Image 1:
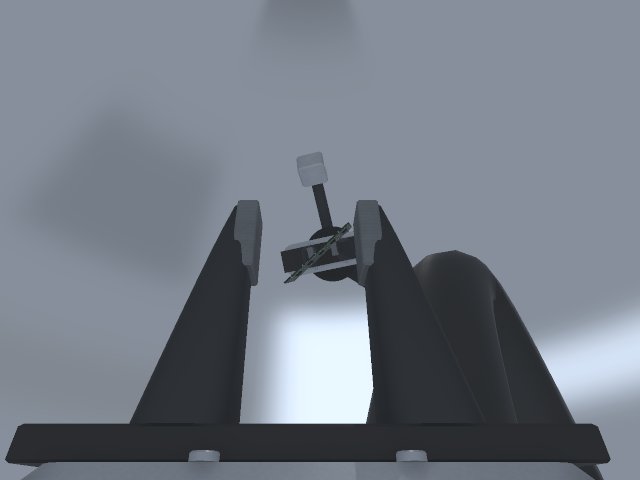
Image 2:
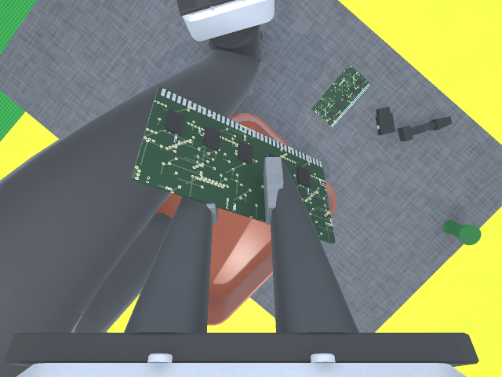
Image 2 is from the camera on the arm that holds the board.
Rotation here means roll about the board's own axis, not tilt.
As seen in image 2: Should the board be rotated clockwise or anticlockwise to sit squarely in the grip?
Anticlockwise
